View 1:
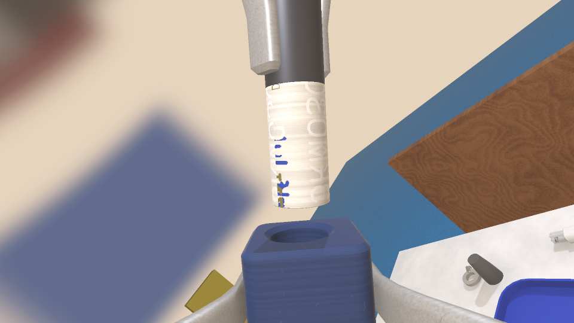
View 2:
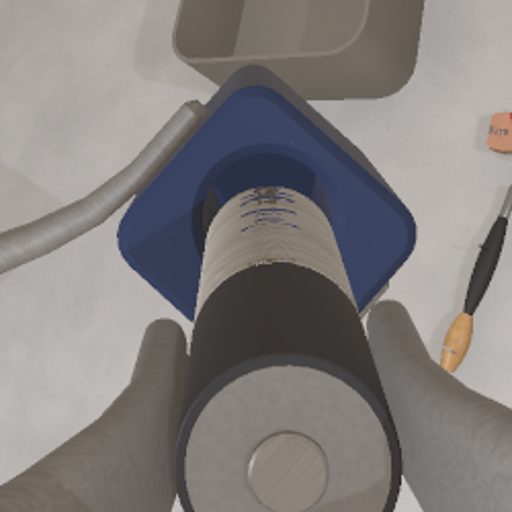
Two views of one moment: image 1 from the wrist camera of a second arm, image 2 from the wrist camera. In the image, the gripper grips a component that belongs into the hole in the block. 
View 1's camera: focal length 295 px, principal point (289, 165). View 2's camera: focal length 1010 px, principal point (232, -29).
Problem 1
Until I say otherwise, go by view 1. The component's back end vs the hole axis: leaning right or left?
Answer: right
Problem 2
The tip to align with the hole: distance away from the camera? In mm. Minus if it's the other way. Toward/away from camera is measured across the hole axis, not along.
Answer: 1.8
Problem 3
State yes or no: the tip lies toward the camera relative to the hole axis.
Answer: yes
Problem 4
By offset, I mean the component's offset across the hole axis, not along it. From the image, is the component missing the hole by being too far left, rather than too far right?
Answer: No
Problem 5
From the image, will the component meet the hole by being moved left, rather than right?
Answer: Yes
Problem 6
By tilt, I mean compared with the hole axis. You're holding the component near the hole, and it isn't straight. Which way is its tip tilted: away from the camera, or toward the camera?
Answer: away
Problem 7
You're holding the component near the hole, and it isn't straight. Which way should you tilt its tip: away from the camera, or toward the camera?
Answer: toward
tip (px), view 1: (301, 202)
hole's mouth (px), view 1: (298, 231)
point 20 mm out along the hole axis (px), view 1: (294, 178)
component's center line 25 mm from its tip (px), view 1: (297, 133)
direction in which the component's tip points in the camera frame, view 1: [0.06, 0.99, 0.09]
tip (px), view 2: (270, 250)
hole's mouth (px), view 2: (268, 220)
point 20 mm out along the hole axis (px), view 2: (270, 248)
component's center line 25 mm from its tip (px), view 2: (274, 303)
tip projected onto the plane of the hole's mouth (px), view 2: (268, 235)
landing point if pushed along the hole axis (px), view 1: (303, 232)
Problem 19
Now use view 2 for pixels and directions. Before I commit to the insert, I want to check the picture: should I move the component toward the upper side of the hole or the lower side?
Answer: Move it toward the upper side in the picture.
